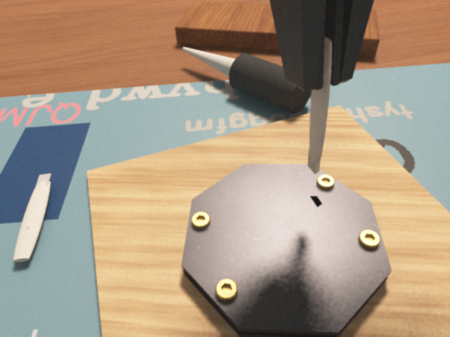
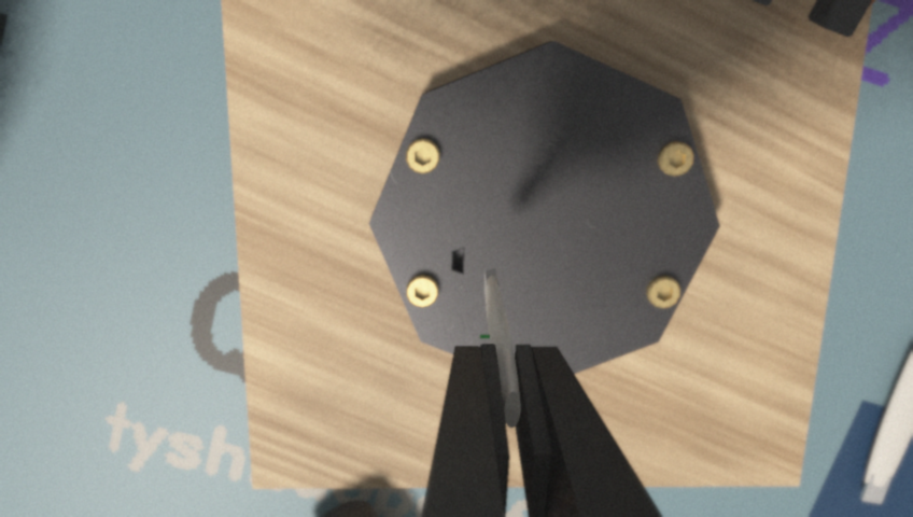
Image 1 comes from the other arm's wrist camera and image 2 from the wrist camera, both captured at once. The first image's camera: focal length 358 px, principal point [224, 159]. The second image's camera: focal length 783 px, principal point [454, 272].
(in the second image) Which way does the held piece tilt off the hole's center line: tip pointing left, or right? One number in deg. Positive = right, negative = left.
+2
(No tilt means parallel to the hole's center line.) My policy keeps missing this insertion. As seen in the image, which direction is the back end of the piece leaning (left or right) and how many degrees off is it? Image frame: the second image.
Left, 2 degrees
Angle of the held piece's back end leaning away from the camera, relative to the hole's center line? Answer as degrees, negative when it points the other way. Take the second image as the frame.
+7
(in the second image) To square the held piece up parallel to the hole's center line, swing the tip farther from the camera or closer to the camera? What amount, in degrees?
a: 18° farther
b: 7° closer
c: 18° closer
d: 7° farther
d
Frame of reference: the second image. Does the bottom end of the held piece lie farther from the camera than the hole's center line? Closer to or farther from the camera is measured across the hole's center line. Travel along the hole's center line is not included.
No
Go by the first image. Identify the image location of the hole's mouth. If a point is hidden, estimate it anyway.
[316, 200]
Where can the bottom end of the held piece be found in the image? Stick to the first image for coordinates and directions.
[313, 169]
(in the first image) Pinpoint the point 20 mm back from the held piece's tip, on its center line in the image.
[318, 118]
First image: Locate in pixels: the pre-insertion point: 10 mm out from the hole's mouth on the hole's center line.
[320, 183]
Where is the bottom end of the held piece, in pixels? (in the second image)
[489, 280]
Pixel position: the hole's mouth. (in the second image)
[457, 260]
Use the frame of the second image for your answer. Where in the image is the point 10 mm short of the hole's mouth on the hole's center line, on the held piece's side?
[459, 273]
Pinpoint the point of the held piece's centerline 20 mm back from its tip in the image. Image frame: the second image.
[498, 328]
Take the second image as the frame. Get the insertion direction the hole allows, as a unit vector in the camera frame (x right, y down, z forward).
[-0.03, -0.27, 0.96]
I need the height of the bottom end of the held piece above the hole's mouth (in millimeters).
20.8
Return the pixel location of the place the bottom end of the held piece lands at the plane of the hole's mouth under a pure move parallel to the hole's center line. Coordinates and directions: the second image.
[482, 252]
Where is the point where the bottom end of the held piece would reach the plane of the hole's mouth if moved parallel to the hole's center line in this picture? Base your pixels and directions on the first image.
[307, 208]
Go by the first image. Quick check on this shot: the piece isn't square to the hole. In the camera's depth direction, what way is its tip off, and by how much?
Toward the camera, 6°
